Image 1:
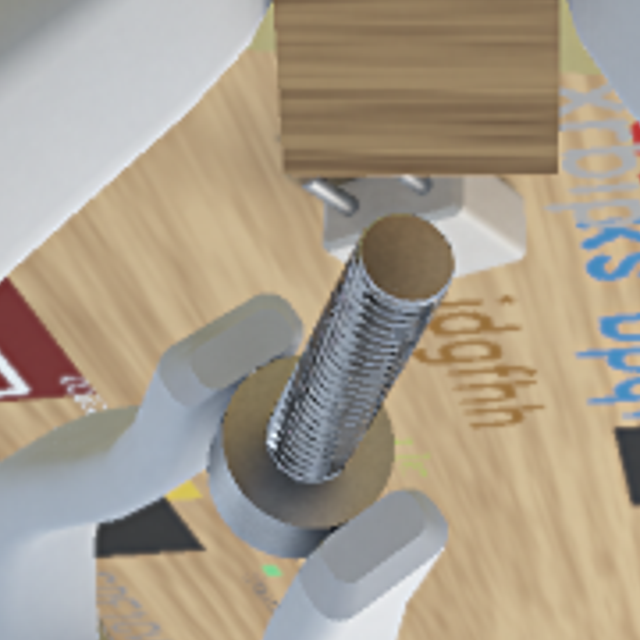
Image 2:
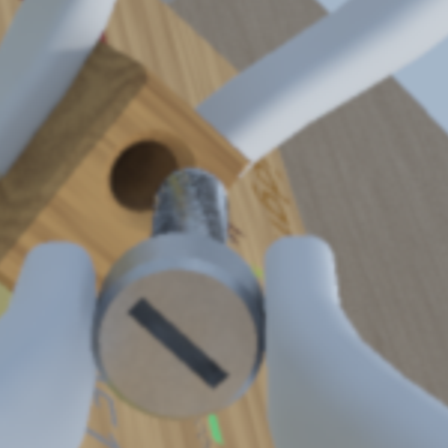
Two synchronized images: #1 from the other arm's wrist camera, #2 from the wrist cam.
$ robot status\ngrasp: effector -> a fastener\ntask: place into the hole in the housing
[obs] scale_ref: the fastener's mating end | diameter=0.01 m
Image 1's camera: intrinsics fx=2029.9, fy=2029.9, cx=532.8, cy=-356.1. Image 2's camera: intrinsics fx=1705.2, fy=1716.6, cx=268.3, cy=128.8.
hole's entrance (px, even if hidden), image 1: (424, 103)
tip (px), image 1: (407, 257)
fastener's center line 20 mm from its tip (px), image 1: (353, 356)
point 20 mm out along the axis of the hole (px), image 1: (429, 275)
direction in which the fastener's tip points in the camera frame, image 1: [0.31, -0.70, -0.64]
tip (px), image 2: (192, 202)
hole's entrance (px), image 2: (149, 180)
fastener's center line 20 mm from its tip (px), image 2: (187, 254)
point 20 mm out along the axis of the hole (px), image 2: (207, 220)
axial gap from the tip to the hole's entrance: 17 mm
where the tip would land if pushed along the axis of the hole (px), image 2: (143, 168)
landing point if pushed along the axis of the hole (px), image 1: (402, 107)
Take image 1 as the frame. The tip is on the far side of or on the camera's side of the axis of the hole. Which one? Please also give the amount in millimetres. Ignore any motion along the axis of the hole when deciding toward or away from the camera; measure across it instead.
1 mm to the camera's side
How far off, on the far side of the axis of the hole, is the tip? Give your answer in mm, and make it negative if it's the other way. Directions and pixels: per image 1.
-1
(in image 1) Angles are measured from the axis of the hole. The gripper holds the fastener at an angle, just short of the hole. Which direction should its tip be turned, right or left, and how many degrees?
Left, 16.7 degrees
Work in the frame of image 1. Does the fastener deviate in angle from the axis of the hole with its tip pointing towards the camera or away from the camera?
towards
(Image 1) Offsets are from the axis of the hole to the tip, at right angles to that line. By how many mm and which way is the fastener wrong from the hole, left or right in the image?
2 mm left
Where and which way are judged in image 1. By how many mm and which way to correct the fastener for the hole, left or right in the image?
2 mm right
